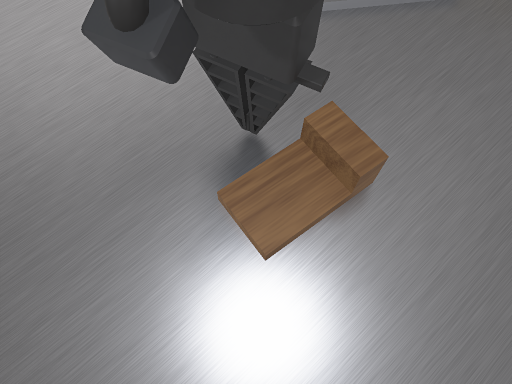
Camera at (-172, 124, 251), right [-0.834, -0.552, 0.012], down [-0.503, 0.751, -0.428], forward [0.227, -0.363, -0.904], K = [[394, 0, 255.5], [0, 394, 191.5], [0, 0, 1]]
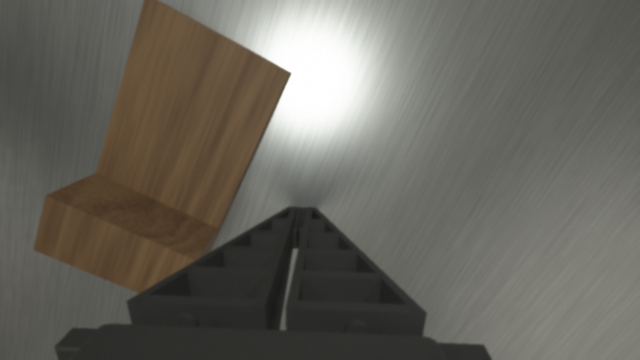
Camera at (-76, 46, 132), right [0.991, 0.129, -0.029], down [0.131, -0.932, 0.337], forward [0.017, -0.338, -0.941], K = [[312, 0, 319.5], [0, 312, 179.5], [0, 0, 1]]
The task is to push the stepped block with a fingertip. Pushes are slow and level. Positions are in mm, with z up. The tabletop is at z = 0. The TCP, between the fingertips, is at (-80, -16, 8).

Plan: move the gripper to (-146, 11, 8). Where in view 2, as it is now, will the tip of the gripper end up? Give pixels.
(147, 135)

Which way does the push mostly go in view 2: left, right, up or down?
left

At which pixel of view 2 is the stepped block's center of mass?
(167, 177)

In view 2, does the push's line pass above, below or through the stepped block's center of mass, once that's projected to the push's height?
Above it

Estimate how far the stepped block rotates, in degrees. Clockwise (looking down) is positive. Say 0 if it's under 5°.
-40

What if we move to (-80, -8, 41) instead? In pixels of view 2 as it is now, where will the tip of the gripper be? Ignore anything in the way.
(296, 237)

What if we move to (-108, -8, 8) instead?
(237, 191)

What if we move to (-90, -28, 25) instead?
(268, 257)
